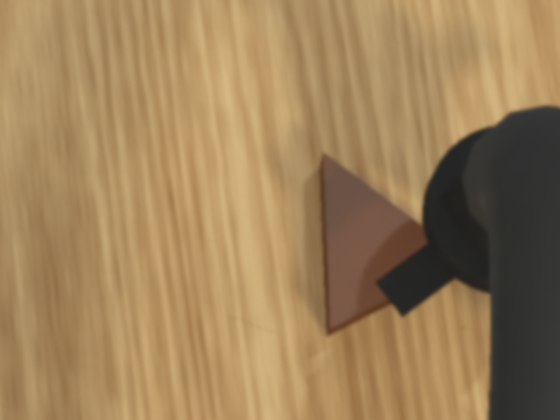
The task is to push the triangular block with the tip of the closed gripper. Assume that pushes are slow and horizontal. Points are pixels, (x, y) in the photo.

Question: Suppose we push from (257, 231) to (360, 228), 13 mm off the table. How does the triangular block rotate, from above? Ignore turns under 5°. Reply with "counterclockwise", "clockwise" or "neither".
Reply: clockwise
